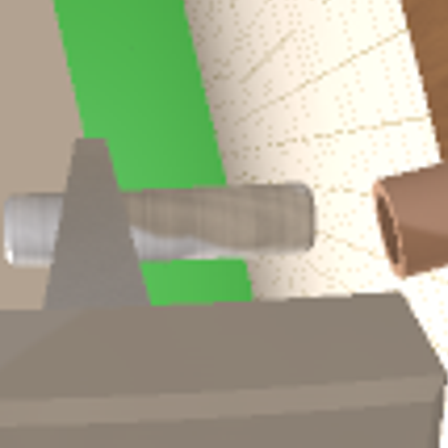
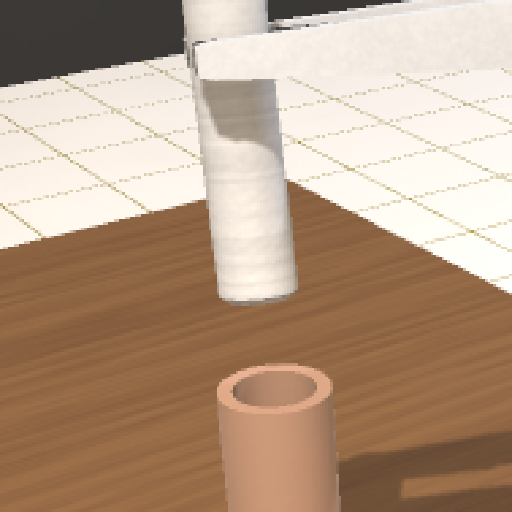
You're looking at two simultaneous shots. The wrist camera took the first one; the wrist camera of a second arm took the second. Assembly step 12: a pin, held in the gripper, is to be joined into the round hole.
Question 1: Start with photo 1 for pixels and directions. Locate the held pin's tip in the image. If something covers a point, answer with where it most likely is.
[310, 217]

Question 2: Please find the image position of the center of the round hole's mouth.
[388, 229]

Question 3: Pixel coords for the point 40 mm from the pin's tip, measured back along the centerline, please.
[17, 230]

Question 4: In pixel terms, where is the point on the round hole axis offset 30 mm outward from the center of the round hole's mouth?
[178, 281]

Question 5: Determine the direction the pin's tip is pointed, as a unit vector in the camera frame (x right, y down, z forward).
[1.00, -0.04, 0.03]

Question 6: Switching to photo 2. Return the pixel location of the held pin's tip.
[259, 298]

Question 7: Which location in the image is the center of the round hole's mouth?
[274, 388]

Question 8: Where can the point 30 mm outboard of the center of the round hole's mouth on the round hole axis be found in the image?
[255, 156]

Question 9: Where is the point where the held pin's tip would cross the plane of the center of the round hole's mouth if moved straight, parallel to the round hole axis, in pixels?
[265, 374]

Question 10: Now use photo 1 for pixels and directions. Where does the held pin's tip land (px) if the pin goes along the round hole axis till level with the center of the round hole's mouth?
[382, 199]

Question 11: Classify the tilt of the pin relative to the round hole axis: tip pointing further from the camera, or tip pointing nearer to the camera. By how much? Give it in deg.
Further, 4°

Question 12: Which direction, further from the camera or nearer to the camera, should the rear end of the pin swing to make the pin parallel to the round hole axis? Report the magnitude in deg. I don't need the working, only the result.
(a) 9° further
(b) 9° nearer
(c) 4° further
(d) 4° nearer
c

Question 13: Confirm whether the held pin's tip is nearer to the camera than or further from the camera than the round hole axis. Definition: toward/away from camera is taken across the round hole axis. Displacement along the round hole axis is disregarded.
Nearer

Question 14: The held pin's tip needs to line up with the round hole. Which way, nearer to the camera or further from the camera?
Further

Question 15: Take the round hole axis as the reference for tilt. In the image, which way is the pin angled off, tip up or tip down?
Tip down

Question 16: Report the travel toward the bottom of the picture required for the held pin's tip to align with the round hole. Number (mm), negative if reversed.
4.3

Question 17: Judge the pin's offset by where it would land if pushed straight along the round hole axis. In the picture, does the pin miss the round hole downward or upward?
It misses upward in the picture.

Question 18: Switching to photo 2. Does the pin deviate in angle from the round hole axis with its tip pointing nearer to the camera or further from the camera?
Nearer

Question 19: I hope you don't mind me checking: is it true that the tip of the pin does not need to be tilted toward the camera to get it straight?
Yes
